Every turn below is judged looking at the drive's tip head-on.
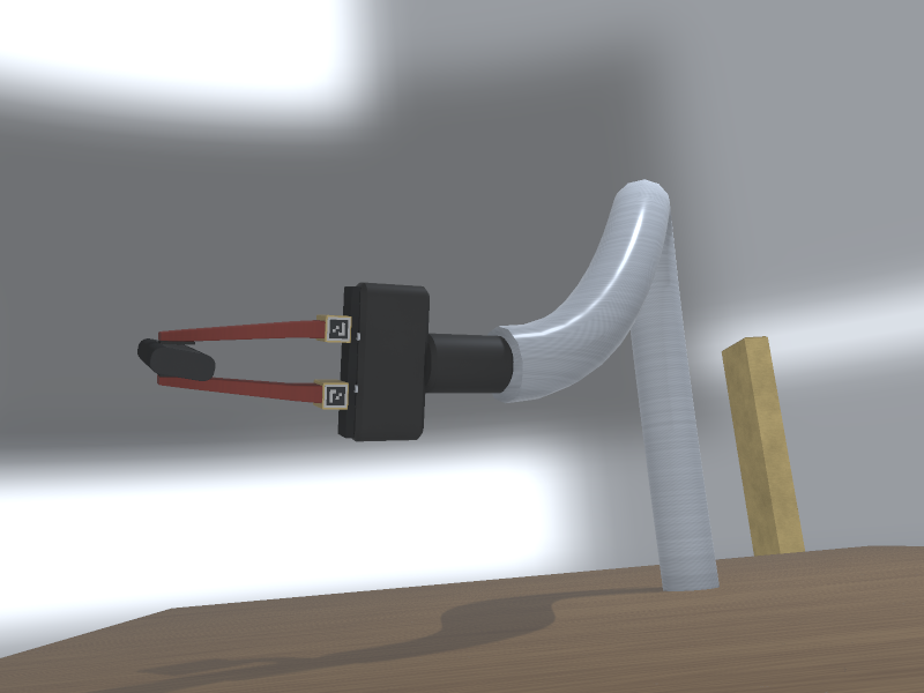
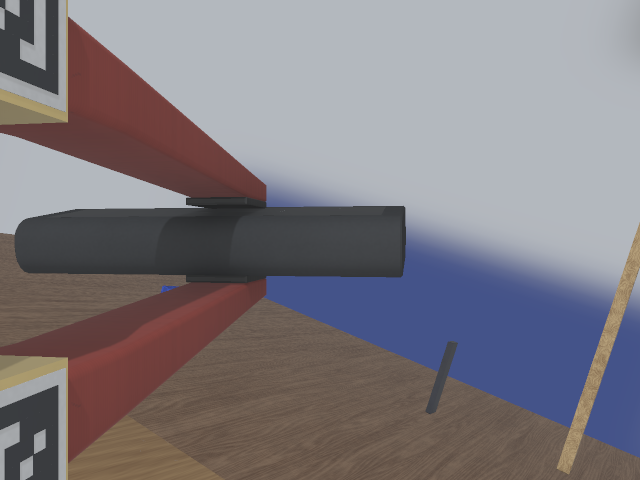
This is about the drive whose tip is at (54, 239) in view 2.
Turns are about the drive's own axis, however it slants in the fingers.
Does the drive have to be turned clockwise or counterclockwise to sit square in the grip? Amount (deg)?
Counterclockwise, 9°
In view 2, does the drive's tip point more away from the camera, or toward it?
Away
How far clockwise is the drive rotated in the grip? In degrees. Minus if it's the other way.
+9
